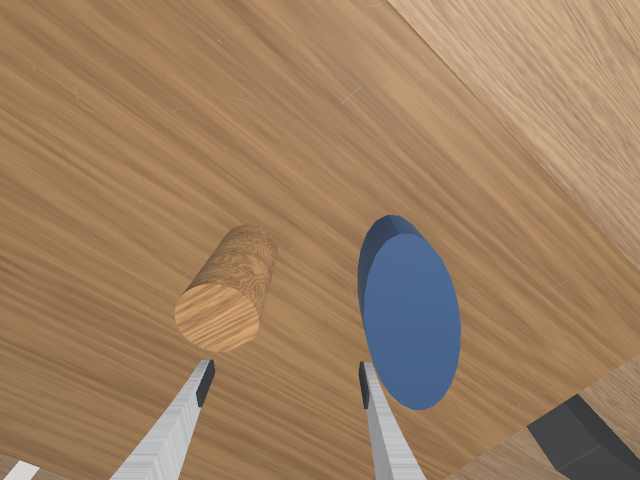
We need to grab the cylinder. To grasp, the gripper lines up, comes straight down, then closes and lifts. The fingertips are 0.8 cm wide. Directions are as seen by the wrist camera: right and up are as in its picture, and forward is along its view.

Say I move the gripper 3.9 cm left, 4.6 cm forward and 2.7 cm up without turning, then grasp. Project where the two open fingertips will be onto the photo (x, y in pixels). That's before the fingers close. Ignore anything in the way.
[177, 289] and [286, 292]

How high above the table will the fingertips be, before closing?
6.0 cm

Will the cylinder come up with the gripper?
Yes.

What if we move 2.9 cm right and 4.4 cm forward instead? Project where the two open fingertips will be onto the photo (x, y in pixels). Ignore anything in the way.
[287, 335] and [396, 336]

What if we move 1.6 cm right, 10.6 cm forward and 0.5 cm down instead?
[280, 317] and [361, 319]
